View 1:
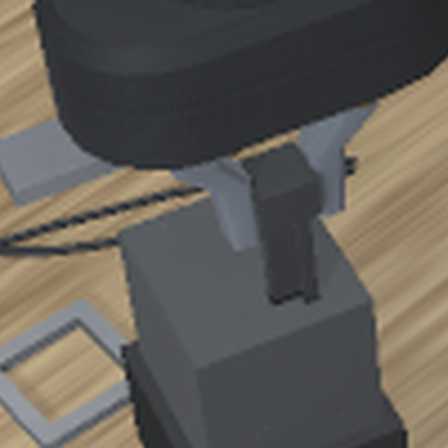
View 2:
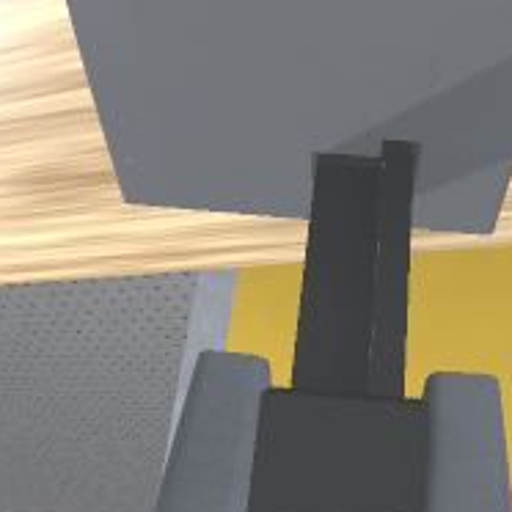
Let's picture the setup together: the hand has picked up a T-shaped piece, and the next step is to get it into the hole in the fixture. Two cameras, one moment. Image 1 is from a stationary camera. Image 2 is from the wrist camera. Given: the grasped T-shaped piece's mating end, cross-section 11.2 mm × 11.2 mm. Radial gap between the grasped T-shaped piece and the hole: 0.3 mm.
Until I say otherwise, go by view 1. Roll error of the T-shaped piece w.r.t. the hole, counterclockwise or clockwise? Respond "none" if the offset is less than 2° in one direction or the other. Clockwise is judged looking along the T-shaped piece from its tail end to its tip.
none

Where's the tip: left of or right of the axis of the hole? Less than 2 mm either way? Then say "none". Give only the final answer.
none

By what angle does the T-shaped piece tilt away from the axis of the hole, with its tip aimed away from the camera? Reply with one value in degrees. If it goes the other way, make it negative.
0

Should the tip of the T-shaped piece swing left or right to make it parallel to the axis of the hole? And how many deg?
0°
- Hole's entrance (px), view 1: [290, 290]
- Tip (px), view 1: [290, 287]
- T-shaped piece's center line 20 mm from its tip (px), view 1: [284, 234]
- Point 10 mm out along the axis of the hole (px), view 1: [287, 264]
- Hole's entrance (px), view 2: [363, 171]
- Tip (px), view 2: [362, 178]
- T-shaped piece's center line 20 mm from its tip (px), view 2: [350, 329]
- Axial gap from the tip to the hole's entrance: 1.1 mm
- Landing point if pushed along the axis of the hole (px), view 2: [363, 170]
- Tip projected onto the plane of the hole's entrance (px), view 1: [290, 290]
